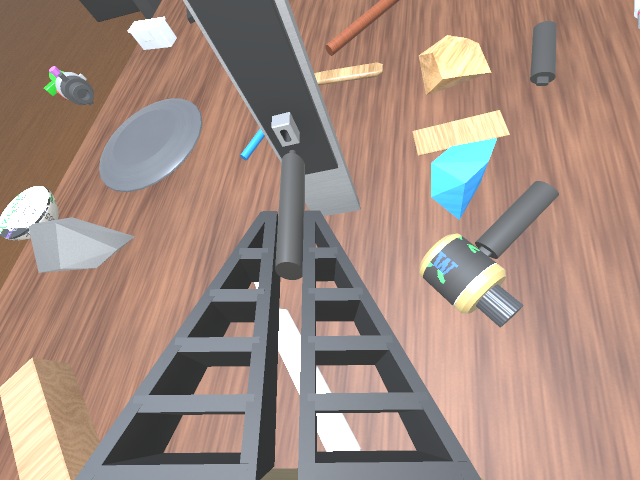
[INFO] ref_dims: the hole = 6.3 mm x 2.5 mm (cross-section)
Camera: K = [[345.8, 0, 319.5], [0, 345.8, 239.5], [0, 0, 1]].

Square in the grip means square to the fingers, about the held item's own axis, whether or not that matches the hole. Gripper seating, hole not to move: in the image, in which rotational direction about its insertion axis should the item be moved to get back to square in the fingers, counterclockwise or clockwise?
Clockwise
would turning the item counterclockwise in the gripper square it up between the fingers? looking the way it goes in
no
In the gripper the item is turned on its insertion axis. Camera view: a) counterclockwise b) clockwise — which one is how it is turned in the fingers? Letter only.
a
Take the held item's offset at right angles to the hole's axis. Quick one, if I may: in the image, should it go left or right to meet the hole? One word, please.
left
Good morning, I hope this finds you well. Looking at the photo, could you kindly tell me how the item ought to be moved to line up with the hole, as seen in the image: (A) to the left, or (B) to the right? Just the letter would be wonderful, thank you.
A
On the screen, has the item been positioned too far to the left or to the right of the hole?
It has been positioned too far to the right.
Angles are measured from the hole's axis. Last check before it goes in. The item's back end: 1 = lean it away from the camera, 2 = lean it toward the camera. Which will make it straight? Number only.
1
